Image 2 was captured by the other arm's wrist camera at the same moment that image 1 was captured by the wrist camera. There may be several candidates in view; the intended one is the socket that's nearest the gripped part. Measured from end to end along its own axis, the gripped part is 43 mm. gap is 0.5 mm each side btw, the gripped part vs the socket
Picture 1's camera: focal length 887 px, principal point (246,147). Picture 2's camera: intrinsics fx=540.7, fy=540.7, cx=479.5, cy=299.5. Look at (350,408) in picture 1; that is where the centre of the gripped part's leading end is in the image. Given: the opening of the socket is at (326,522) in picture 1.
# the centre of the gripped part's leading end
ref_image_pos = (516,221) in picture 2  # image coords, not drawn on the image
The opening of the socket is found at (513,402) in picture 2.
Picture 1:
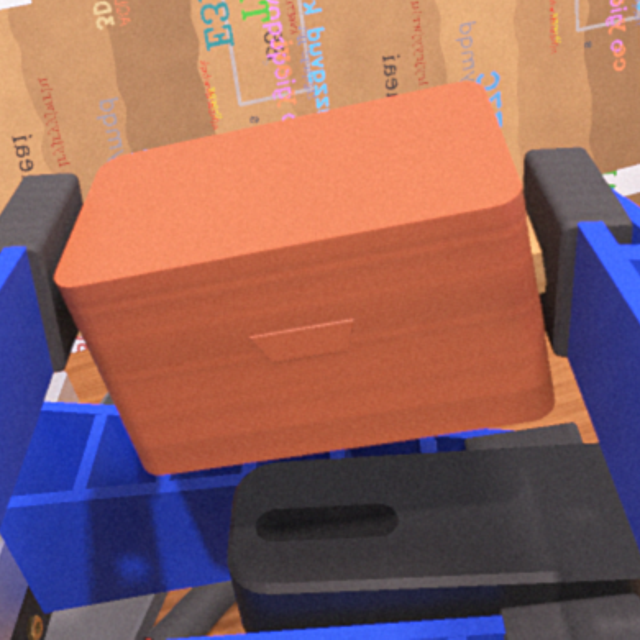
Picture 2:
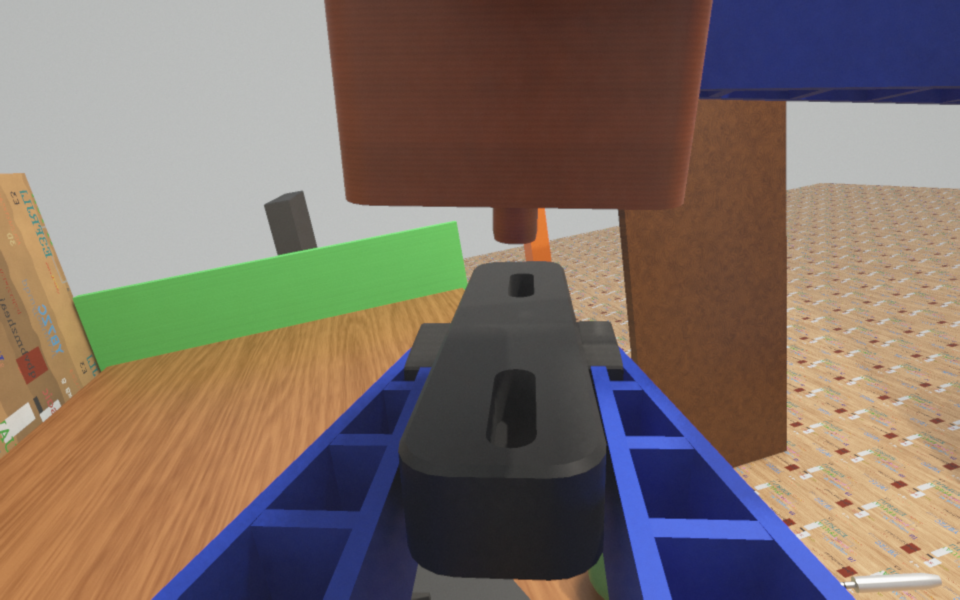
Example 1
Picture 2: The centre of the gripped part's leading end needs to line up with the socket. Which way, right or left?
left
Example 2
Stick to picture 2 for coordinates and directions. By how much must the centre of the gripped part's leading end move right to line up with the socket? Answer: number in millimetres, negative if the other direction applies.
-1.2
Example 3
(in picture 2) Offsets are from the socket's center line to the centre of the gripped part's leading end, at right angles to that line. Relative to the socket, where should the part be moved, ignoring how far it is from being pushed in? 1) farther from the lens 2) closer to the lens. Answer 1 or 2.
2
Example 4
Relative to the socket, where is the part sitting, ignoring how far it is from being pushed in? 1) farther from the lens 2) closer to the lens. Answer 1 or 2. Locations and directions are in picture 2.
1
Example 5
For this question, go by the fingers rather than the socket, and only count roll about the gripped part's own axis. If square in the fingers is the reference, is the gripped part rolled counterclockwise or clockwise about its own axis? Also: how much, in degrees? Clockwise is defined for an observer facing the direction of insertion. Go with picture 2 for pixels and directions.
clockwise, 1 degree
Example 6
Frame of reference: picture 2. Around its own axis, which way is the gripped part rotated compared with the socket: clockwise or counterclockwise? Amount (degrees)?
0 degrees
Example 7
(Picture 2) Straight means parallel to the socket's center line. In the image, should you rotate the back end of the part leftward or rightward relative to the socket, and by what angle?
Leftward, 2°
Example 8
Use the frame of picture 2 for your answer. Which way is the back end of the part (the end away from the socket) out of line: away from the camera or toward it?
Toward it
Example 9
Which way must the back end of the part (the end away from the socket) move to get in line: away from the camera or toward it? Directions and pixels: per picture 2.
Away from the camera
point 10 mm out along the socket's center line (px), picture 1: (318,479)
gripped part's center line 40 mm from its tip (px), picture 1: (285,196)
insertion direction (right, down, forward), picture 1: [0.16, 0.89, 0.43]
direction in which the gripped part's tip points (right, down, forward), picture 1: [0.27, 0.85, 0.46]
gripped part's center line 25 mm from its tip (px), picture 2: (520,30)
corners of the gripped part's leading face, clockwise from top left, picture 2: (502,203), (535,203), (535,244), (492,243)
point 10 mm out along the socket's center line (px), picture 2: (511,339)
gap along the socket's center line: 25.8 mm
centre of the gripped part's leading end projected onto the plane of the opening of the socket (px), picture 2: (520,382)
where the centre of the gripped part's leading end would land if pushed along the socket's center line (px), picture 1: (366,525)
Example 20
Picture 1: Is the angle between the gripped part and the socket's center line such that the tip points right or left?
right
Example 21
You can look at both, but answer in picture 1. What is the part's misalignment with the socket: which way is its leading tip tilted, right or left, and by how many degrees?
Right, 7 degrees
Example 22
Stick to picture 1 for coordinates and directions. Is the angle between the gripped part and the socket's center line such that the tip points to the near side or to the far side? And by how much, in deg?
far side, 2 degrees
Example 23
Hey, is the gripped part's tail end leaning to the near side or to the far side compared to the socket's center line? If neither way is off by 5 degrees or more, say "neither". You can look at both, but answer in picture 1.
neither
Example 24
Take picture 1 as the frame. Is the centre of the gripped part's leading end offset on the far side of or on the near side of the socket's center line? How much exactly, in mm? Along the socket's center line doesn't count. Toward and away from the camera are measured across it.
near side, 1.6 mm
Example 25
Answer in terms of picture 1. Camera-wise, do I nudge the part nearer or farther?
farther
